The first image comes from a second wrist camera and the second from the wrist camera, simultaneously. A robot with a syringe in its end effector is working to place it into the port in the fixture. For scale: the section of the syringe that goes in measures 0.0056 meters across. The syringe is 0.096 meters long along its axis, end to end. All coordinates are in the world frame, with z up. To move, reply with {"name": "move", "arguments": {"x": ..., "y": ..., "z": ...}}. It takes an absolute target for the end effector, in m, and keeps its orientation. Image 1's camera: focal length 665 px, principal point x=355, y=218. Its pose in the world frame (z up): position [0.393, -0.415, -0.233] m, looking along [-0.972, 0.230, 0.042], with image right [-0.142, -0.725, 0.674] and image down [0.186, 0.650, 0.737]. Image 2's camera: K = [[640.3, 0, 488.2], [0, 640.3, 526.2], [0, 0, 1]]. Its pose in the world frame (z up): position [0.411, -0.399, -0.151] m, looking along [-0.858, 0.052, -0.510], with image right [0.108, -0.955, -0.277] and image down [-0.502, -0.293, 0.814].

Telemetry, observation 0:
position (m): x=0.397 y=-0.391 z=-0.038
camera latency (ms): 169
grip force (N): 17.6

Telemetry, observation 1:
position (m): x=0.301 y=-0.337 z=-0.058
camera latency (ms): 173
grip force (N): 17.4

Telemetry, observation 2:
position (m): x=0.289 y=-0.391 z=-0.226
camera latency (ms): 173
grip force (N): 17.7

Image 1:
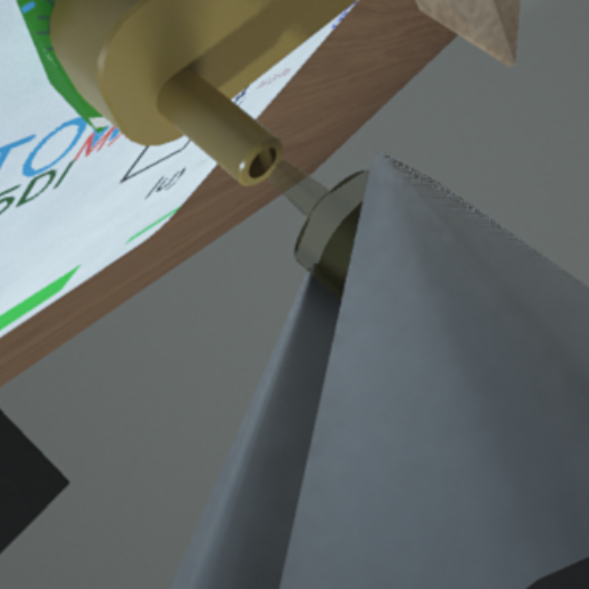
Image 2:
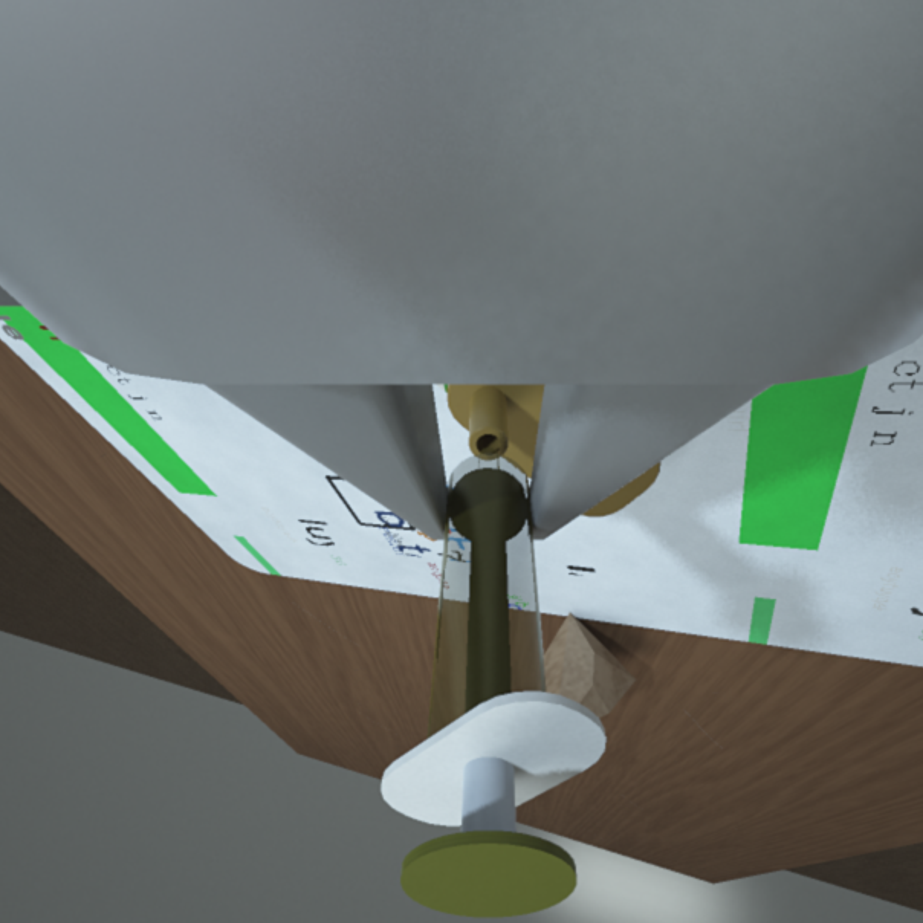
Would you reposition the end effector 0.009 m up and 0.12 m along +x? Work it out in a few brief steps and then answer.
Now at x=0.289 y=-0.391 z=-0.226
Move by x=0.120 y=0.000 z=0.009
x: 0.289 + 0.120 = 0.409
y: -0.391 + 0.000 = -0.391
z: -0.226 + 0.009 = -0.217
Answer: {"name": "move", "arguments": {"x": 0.409, "y": -0.391, "z": -0.217}}
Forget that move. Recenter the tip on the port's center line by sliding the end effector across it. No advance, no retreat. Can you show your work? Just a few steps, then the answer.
Now at x=0.289 y=-0.391 z=-0.226
Move by x=0.001 y=0.000 z=0.000
x: 0.289 + 0.001 = 0.290
y: -0.391 + 0.000 = -0.391
z: -0.226 + 0.000 = -0.226
Answer: {"name": "move", "arguments": {"x": 0.290, "y": -0.391, "z": -0.226}}
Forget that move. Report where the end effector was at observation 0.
x=0.397 y=-0.391 z=-0.038
